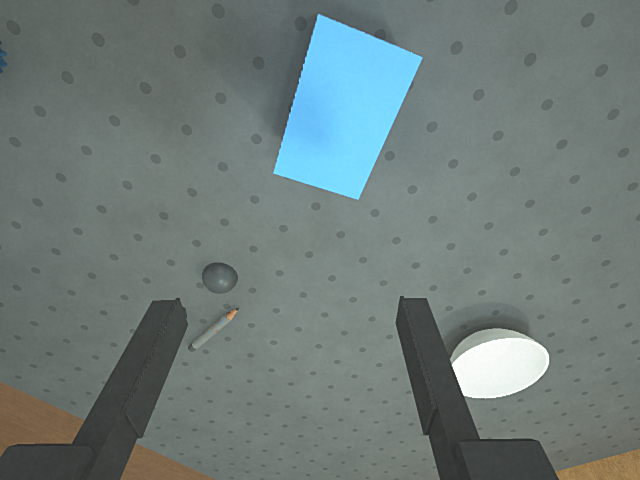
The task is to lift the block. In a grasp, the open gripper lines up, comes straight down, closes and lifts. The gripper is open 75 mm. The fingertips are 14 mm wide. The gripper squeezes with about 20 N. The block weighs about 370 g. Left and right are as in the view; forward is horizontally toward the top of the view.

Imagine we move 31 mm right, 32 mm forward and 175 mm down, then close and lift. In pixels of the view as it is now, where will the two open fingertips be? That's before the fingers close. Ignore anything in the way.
[294, 102] and [398, 101]

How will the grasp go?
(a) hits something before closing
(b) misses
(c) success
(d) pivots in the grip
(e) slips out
a
